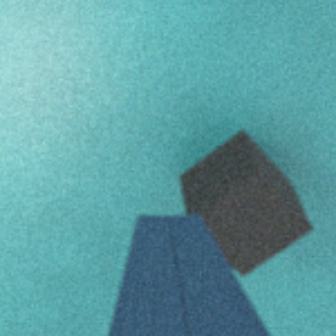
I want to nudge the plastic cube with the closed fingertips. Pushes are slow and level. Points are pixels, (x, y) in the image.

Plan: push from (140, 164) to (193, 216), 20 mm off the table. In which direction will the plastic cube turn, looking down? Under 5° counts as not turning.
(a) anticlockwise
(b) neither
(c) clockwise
a
